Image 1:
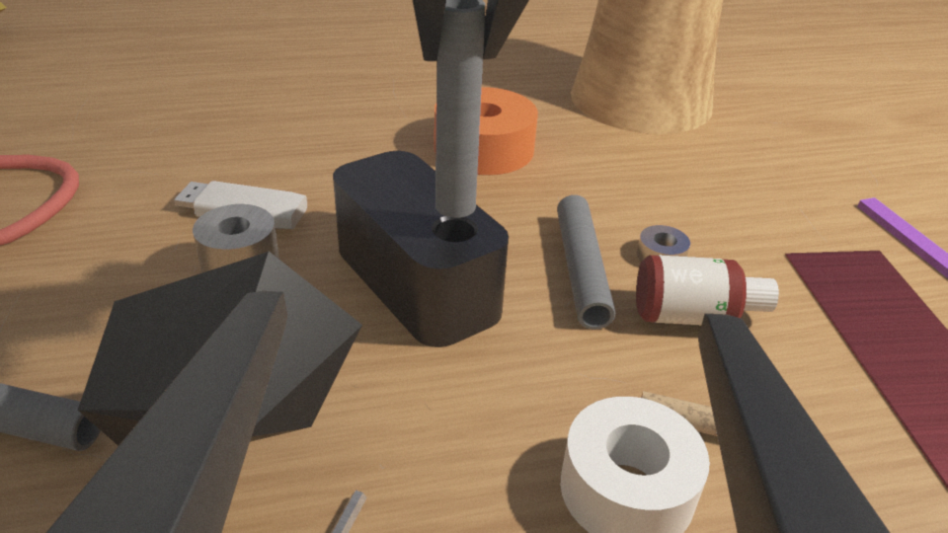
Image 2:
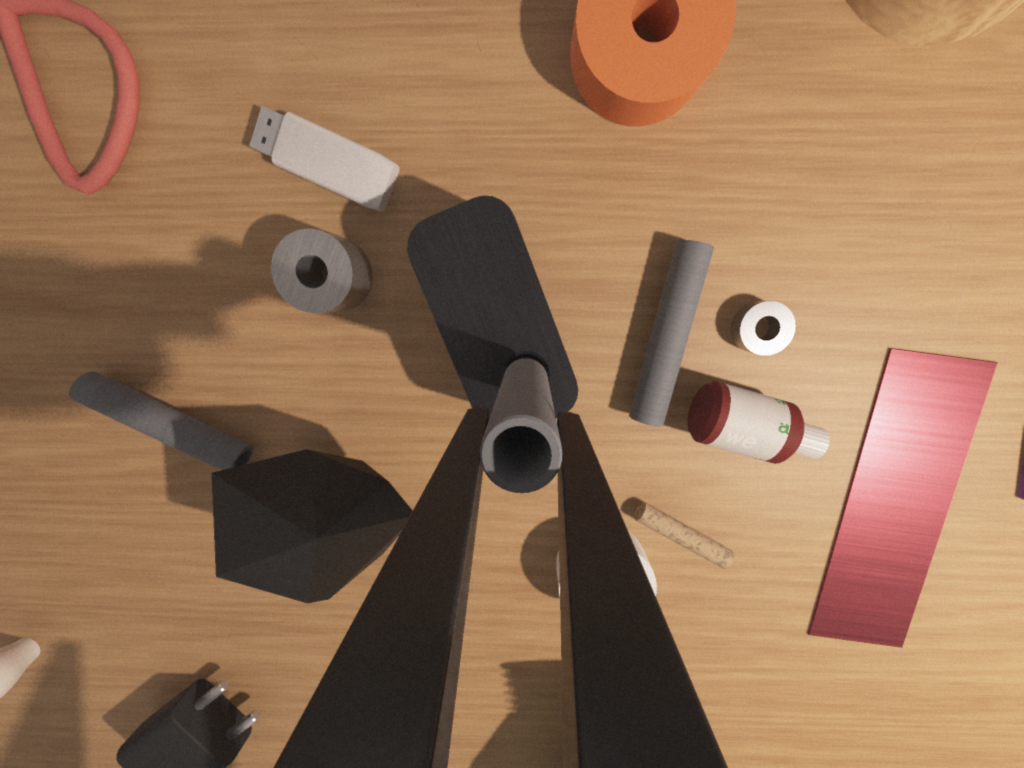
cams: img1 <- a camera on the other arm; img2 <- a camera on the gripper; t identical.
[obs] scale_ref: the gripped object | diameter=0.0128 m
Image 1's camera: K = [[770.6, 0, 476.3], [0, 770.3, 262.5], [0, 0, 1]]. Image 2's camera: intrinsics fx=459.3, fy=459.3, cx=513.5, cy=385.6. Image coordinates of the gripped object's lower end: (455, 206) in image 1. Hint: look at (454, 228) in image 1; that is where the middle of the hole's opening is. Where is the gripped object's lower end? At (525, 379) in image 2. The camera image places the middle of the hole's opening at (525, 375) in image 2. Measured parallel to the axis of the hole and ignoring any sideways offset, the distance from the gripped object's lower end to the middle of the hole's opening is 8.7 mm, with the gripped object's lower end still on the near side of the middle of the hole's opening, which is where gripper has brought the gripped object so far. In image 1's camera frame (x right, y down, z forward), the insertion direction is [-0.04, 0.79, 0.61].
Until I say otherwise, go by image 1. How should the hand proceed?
It's lined up and straight, so guide it straight in.
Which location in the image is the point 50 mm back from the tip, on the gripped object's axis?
(459, 56)
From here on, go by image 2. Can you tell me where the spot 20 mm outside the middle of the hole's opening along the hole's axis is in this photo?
(525, 387)
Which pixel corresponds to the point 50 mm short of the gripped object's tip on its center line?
(522, 428)
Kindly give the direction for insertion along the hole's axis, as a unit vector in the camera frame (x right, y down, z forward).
[0.03, -0.19, 0.98]
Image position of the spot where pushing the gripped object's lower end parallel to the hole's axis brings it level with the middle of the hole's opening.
(525, 375)
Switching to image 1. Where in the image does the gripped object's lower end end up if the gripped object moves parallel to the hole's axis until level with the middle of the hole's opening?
(454, 228)
